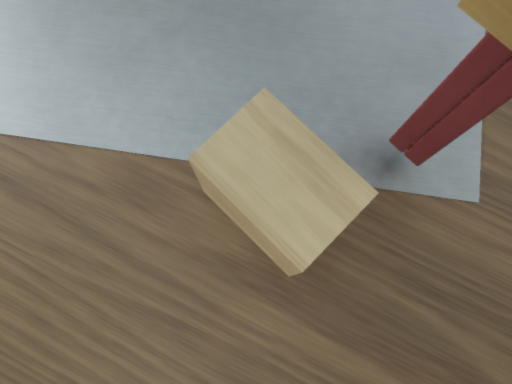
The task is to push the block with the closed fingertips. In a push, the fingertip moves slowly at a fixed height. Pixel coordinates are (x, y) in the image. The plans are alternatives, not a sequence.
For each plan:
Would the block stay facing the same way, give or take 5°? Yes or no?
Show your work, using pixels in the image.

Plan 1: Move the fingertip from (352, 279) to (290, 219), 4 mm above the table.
Center of mass: (277, 192)
The line of the push goes through the center of mass.
That leaves almost no lever to turn it.
Answer: Yes

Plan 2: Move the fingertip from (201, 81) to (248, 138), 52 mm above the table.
Center of mass: (277, 192)
The line of the push goes through the center of mass.
That leaves almost no lever to turn it.
Answer: Yes
